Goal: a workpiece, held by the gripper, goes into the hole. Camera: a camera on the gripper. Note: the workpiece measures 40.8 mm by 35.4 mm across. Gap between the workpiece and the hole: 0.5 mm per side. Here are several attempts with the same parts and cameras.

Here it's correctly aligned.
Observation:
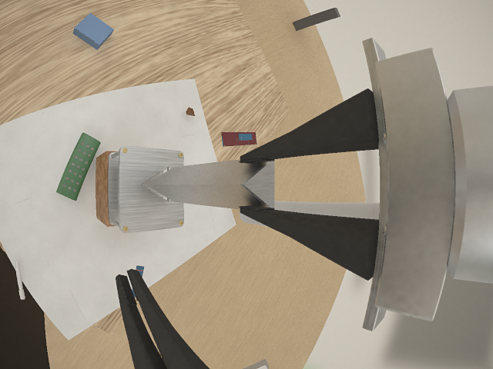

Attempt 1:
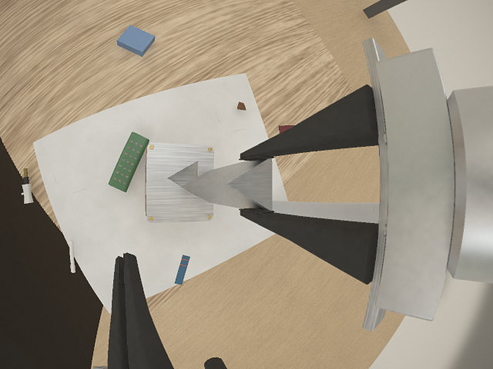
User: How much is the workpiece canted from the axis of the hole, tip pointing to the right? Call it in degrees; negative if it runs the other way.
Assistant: -2
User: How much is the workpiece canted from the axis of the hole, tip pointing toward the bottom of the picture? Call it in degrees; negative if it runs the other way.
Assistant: 3
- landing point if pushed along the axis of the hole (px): [199, 186]
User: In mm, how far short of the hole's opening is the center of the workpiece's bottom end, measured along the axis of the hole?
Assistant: Unclear when looking along the axis: probably 0 to 21 mm. A look from the side would help.
